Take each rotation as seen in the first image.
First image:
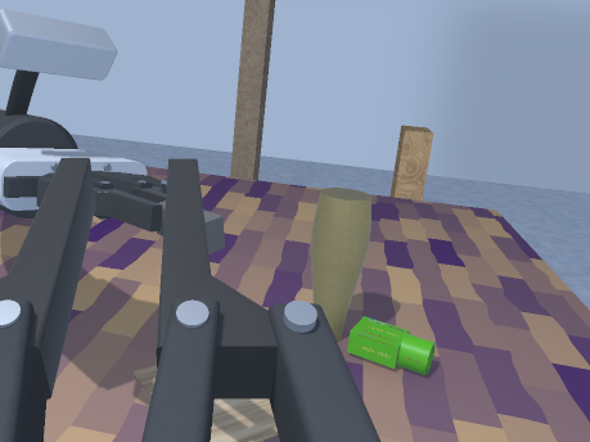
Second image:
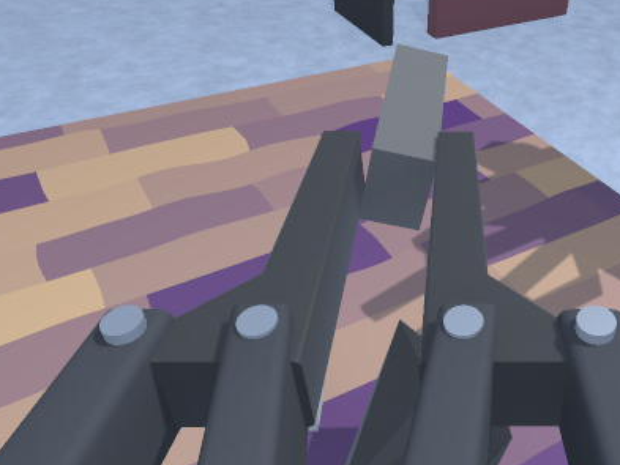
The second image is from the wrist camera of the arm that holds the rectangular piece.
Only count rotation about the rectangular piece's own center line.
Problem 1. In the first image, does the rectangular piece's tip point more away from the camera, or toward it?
Toward

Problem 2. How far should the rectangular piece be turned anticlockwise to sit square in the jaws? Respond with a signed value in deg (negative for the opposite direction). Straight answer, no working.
-14
